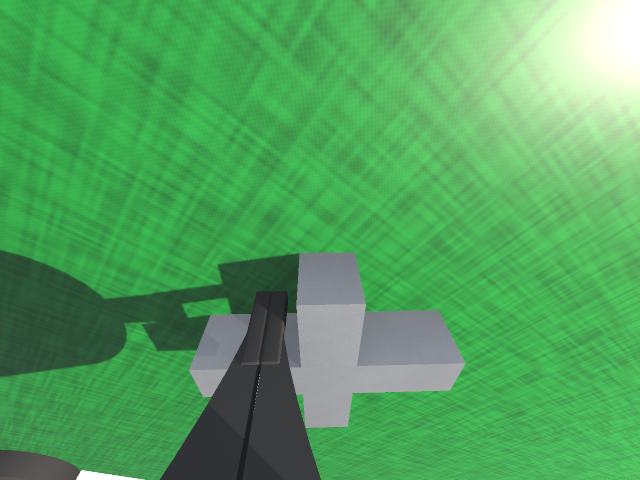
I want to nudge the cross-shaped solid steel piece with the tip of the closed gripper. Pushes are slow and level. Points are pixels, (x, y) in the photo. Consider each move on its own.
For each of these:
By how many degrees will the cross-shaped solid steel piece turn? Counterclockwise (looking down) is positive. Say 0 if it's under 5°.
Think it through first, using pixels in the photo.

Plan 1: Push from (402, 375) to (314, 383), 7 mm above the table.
Center of mass: (326, 351)
Looking along the push, its line passes 45 mm left of the center of mass.
Pushing on the left turns it clockwise.
Answer: -23

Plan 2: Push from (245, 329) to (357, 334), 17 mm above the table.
Center of mass: (326, 351)
Looking along the push, its line passes 18 mm left of the center of mass.
Pushing on the left turns it clockwise.
Answer: -27

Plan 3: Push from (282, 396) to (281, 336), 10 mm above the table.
Center of mass: (326, 351)
Looking along the push, its line passes 23 mm left of the center of mass.
Pushing on the left turns it clockwise.
Answer: -18

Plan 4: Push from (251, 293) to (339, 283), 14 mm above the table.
Center of mass: (326, 351)
Looking along the push, its line passes 45 mm left of the center of mass.
Pushing on the left turns it clockwise.
Answer: -20

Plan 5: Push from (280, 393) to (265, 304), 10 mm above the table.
Center of mass: (326, 351)
Looking along the push, its line passes 28 mm left of the center of mass.
Pushing on the left turns it clockwise.
Answer: -38
